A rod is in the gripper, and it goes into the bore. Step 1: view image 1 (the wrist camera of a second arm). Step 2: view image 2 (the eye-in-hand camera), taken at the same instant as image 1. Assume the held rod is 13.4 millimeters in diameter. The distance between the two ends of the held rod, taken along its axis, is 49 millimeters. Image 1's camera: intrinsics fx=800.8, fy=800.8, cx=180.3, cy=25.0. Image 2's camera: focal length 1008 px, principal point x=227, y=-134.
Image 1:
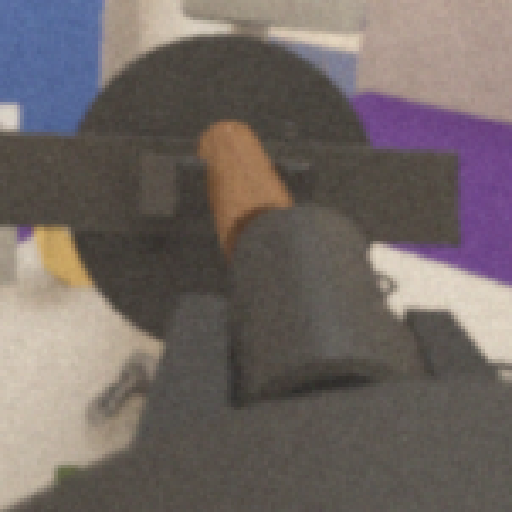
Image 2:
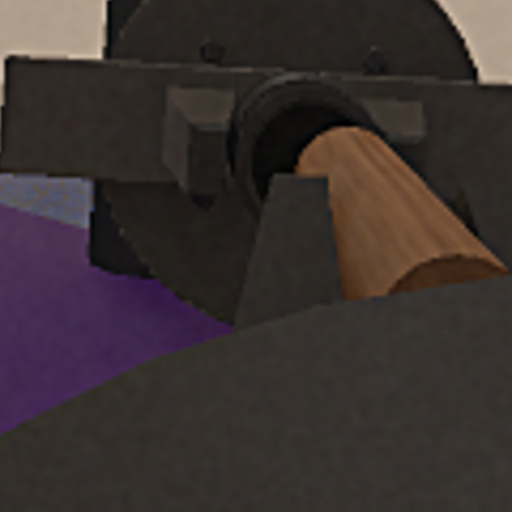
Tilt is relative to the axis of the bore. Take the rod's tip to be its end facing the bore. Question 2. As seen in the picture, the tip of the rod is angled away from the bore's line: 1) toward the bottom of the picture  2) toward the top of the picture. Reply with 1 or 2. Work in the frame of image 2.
2
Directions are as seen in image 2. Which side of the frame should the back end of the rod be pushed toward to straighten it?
Left
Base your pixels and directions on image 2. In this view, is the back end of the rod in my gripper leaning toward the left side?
No
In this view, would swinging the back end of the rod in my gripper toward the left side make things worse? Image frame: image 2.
No
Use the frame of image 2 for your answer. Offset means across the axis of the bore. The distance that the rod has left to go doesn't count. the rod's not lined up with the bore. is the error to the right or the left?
to the right
